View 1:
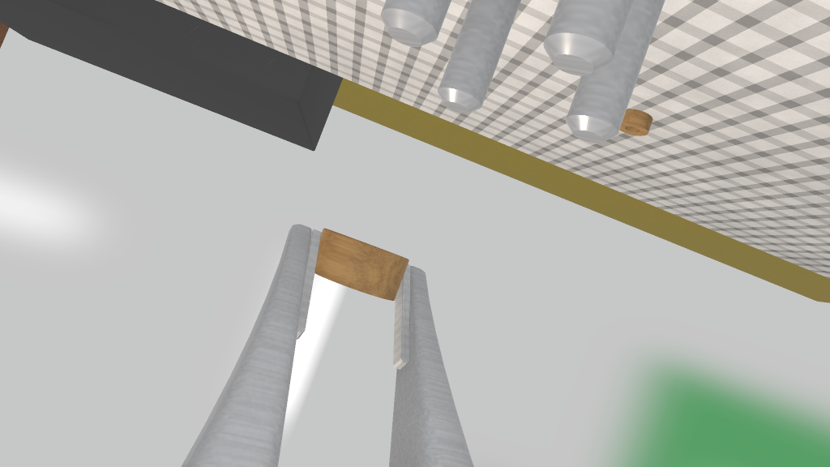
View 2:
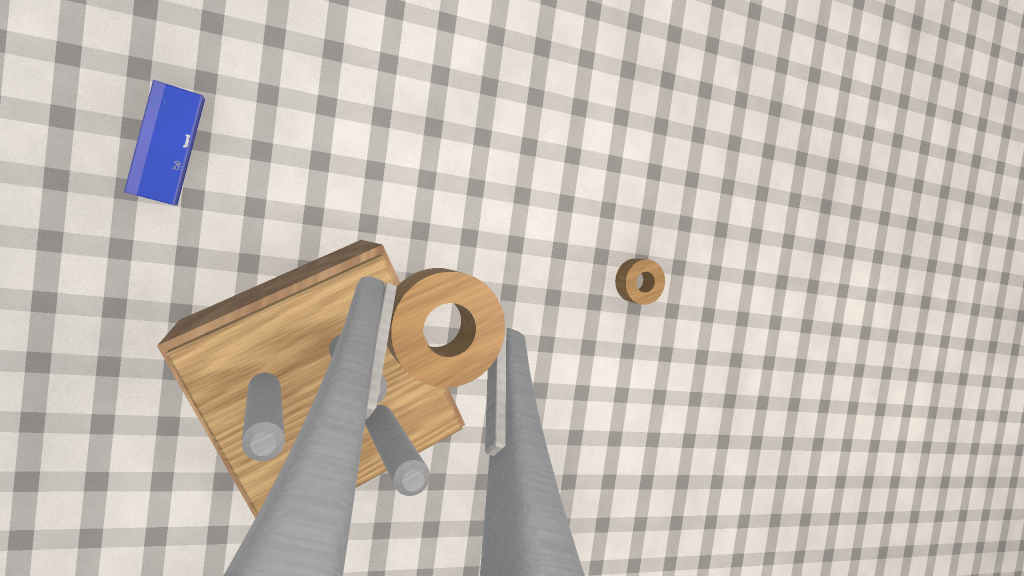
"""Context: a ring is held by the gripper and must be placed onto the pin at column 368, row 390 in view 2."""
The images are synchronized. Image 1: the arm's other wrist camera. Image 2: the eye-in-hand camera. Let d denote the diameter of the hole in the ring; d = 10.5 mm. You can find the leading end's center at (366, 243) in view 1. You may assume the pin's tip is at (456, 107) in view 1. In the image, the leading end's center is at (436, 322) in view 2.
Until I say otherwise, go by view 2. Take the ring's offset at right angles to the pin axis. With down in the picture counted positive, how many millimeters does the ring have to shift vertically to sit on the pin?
21.8 mm
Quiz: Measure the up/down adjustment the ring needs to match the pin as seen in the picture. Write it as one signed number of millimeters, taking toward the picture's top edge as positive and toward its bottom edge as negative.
-21.8 mm
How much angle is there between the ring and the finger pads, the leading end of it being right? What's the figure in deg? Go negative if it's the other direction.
0
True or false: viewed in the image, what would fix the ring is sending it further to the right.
False
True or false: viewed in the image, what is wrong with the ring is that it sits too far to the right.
True
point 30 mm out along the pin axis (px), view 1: (406, 242)
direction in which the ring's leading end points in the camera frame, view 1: [0.35, -0.94, 0.06]
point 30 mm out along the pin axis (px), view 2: (389, 425)
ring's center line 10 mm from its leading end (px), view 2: (449, 329)
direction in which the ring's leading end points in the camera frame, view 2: [-0.35, -0.10, 0.93]
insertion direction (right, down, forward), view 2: [-0.35, -0.10, 0.93]
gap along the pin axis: 32.9 mm
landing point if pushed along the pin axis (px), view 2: (405, 302)
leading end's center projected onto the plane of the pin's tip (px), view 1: (413, 120)
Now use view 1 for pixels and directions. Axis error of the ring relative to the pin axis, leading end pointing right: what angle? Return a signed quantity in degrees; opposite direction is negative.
0
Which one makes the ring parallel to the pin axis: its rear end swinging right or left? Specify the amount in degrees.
0 deg
